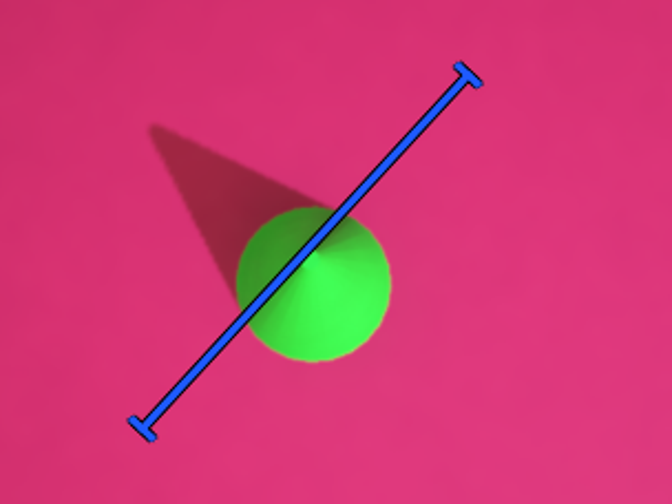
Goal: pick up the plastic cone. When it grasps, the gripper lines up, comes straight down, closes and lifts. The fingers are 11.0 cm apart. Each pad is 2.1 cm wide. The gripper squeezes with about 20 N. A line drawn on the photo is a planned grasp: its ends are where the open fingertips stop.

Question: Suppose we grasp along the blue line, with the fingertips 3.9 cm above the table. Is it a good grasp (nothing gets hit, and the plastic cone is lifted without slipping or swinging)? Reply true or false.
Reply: true
